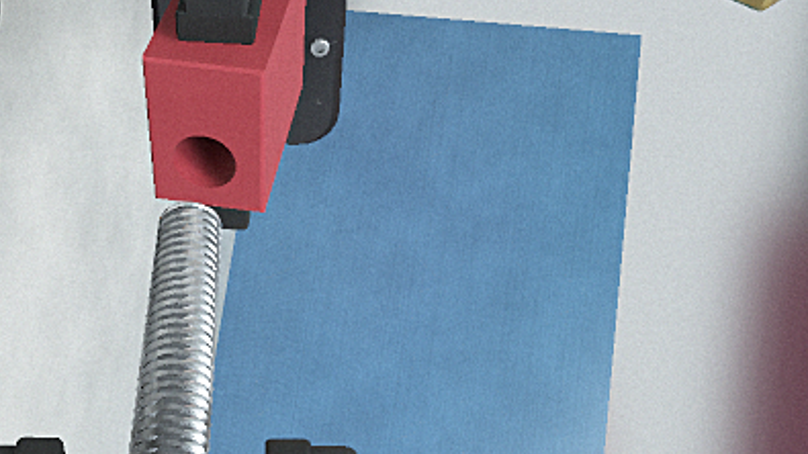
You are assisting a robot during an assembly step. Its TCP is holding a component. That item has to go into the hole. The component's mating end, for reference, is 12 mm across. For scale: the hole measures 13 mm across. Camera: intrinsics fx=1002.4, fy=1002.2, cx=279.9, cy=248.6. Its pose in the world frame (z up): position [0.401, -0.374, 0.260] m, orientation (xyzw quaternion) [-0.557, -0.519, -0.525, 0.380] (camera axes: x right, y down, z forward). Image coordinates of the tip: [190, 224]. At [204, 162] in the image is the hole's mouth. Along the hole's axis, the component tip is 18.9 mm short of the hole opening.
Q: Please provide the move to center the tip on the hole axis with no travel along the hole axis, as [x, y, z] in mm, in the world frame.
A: [0.4, 0.2, -2.0]

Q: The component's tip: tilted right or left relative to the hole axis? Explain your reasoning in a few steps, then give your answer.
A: Tip at [190, 224]
30 mm back along its center line: [178, 347]
If it were straight, that would be at [144, 345]
The difference has a component of 32.4 px right
At about 6.18 px/mm, that's 32.4 / 6.18 = 5.2 mm
Its rear end leans asin(5.2 / 30) = 10° that way, so its tip points left
=> left

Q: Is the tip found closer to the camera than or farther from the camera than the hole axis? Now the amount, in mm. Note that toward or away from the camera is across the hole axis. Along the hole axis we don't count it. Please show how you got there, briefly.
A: Tip at [190, 224], hole at [204, 162]
Gap along the axis ≈ 18.9 mm
Pushed straight in, it lands at [214, 161]
Its miss has a component of 4.4 px closer to the camera
Scale that way ≈ 3.83 px/mm
Offset = 4.4 / 3.83 = 1.1 mm
=> 1.1 mm closer

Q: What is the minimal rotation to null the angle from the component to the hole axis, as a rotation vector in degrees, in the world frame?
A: [9, 6, 0]

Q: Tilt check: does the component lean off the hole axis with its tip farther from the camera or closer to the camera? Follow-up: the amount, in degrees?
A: 4° farther

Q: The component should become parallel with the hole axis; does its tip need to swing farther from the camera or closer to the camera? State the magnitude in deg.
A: 4° closer

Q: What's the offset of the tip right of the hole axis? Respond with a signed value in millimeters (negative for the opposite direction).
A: 1.7

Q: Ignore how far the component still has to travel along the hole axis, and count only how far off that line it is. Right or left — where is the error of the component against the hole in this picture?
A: Right

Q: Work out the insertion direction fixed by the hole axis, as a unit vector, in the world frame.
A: [-0.54, 0.84, -0.02]

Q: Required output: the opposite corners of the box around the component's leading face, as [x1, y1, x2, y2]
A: [159, 200, 221, 246]

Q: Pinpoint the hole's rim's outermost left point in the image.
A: [173, 150]

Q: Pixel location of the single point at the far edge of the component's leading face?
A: [182, 245]

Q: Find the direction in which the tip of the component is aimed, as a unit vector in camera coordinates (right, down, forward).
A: [0.00, -0.68, 0.73]
